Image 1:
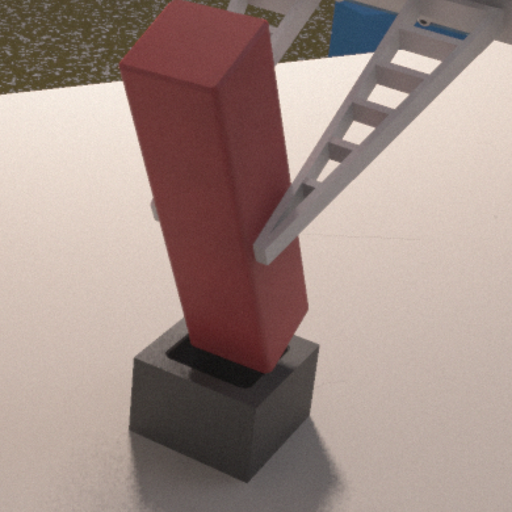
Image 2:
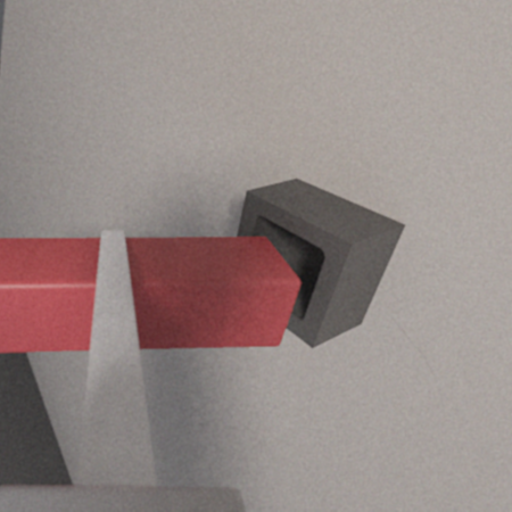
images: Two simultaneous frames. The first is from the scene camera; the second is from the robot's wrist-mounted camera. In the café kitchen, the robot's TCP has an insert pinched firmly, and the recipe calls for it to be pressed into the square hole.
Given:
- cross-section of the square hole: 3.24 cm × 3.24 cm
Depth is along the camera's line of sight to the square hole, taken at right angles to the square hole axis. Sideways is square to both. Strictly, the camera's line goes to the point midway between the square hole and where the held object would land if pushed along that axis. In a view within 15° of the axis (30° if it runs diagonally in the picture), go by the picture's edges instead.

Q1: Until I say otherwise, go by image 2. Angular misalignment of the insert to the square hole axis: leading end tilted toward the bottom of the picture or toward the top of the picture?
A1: down

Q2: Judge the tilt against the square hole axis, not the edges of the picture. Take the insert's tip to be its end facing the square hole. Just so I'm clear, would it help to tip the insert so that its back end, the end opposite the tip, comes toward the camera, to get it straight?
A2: Yes

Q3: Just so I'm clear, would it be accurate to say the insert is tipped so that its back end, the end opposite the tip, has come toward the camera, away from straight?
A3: No

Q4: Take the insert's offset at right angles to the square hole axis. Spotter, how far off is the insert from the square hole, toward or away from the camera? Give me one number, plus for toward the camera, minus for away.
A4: +1 mm

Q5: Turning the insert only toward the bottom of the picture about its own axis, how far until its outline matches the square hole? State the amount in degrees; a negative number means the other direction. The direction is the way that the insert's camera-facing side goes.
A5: 0

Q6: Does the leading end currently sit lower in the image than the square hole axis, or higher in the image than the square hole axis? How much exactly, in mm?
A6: 8 mm lower

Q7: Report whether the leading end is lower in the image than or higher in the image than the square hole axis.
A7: lower
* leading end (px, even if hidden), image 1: (250, 326)
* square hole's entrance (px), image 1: (228, 350)
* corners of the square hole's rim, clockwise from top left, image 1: (164, 355), (211, 315), (291, 346), (247, 389)
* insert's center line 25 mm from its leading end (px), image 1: (241, 281)
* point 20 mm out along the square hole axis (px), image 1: (233, 301)
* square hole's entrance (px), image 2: (278, 266)
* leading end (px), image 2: (273, 289)
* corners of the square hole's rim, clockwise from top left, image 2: (256, 214), (325, 252), (301, 322), (241, 278)
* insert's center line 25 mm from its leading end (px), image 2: (210, 290)
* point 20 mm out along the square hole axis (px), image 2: (241, 280)
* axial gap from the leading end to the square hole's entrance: 8 mm
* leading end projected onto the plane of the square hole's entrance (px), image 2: (288, 283)
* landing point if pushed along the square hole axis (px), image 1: (247, 346)
